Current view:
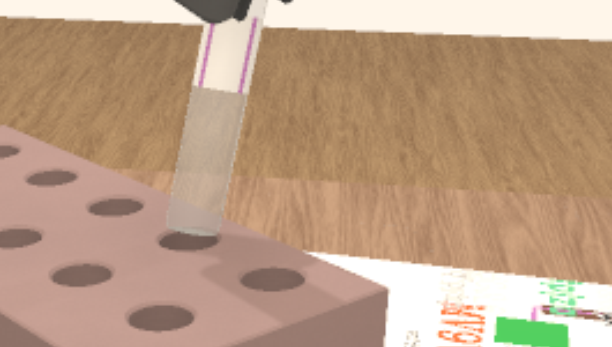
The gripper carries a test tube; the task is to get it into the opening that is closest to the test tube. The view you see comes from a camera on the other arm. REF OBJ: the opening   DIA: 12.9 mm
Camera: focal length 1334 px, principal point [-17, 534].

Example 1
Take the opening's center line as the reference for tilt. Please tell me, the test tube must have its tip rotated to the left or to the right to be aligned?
To the right.
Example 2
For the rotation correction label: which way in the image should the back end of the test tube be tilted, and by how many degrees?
Left, 11.9°
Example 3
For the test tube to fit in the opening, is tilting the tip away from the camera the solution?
Yes
